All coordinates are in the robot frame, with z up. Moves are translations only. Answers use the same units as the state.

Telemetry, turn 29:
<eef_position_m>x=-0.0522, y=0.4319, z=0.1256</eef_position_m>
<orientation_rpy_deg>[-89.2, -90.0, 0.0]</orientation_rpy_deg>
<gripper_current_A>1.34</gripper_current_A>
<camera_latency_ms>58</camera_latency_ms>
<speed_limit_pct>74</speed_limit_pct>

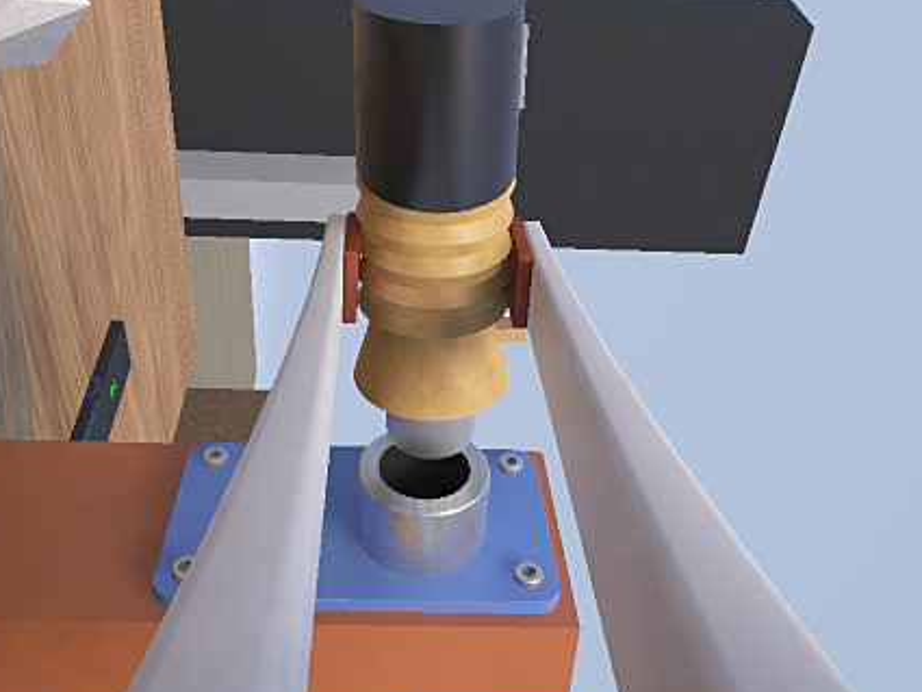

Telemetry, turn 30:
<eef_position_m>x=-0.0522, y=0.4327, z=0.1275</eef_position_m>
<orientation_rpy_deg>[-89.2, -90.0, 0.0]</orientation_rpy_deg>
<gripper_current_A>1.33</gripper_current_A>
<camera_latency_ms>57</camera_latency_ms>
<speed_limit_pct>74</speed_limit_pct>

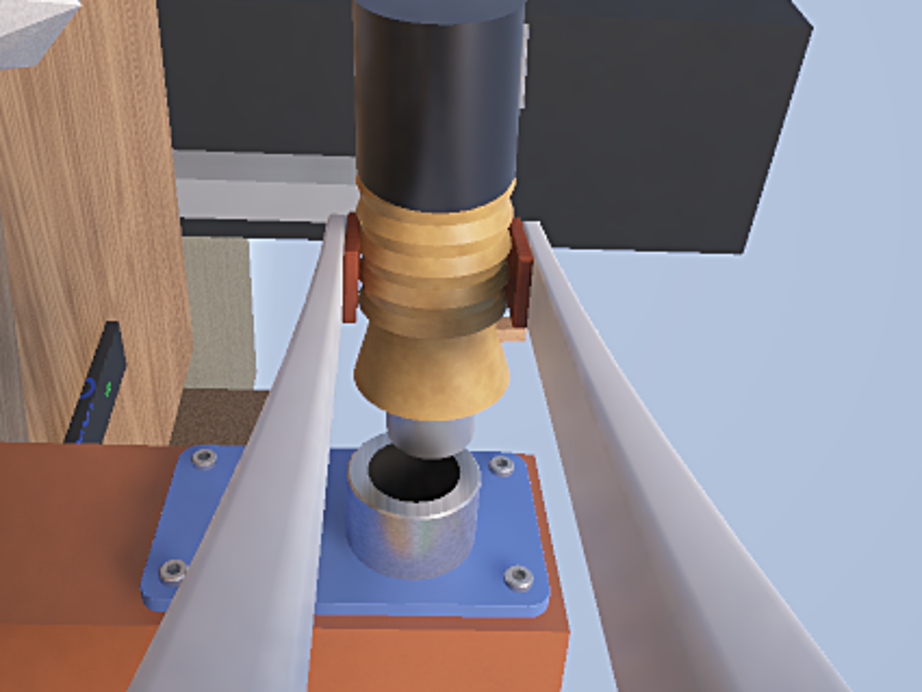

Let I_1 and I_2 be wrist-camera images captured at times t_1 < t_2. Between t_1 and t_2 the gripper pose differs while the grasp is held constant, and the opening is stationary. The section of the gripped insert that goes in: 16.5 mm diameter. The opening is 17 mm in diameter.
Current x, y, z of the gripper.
x=-0.0522, y=0.4327, z=0.1275
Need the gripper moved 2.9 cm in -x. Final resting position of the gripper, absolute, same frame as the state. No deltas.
x=-0.0812, y=0.4327, z=0.1275
